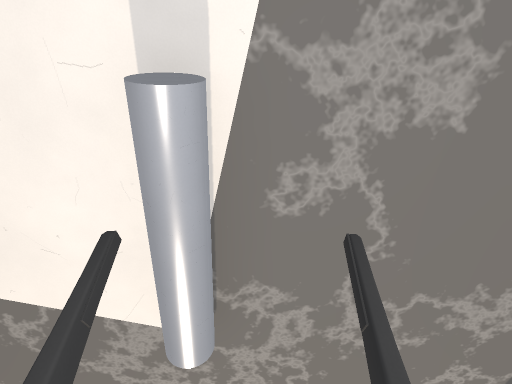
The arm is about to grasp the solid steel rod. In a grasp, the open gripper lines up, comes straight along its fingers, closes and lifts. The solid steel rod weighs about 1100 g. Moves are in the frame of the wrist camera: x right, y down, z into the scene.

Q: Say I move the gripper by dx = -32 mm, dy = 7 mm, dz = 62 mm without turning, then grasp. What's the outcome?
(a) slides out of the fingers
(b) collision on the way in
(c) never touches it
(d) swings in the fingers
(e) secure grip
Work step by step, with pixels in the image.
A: Open fingertips: (112, 232) and (257, 234)
Their height above the table: 10 mm
Way in: clear.
The fingers overlap it by 25 mm from their tips.
Width at the pads: 32 mm
Once gripped, the pads press on it head-on.
Weight: about 1100 g
Center of mass: (181, 243)
The pads can hold that.
Answer: e

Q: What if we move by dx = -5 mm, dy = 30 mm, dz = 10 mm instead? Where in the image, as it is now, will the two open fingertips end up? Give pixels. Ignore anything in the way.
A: (117, 307) and (323, 310)
